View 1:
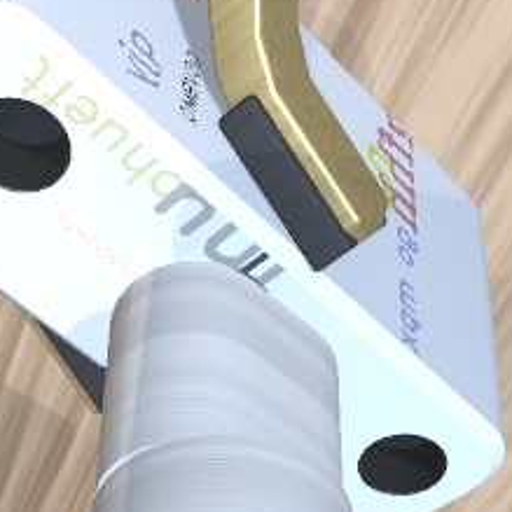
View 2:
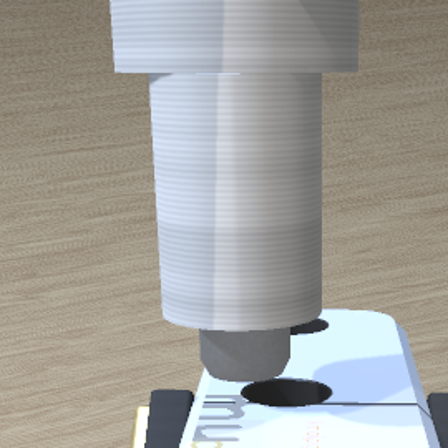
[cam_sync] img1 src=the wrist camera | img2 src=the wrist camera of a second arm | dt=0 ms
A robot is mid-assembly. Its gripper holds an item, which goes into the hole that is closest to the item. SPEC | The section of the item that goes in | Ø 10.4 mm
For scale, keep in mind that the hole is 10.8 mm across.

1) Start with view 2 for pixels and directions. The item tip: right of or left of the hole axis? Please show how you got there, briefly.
Tip at (245, 371), hole at (286, 391)
Gap along the axis ≈ 4.1 mm
Pushed straight in, it lands at (246, 405)
Its miss has a component of 40.3 px left
Scale that way ≈ 8.38 px/mm
Offset = 40.3 / 8.38 = 4.8 mm
=> left
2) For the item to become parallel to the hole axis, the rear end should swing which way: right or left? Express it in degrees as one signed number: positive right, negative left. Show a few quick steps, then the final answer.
Tip at (245, 371)
30 mm back along its center line: (238, 95)
If it were straight, that would be at (241, 95)
The difference has a component of 3.2 px left
At about 9.59 px/mm, that's 3.2 / 9.59 = 0.3 mm
Its rear end leans asin(0.3 / 30) = 1° that way, so its tip points right
=> +1
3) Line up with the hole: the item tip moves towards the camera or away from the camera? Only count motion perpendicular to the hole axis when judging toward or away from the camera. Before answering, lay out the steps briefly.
View 2: tip at (245, 371), hole at (286, 391)
View 1: tip at (227, 300), hole at (229, 322)
Let g be the gap along the axis, d the offset away from view 2's camera, and s the offset to the right in view 2
s ≈ -4.8 mm
In view 2 it looks 2.3 mm out along the axis: 0.95 g + 0.32 d + 0.01 s = 2.3
In view 1 it looks -0.4 mm across the axis (right is positive): 0.75 d - 0.66 s = -0.4
Solving: g = 4.1 mm, d = -4.8 mm
=> away
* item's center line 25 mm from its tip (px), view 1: (223, 471)
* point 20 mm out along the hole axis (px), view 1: (222, 450)
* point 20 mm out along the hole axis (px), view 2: (286, 225)
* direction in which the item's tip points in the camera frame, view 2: [0.00, 0.93, 0.38]
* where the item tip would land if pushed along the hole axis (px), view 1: (228, 275)
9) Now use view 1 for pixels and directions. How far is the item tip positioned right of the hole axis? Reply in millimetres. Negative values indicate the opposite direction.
-0.4
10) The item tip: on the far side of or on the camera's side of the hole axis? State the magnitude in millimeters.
camera's side, 6.7 mm
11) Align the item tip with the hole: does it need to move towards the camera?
no
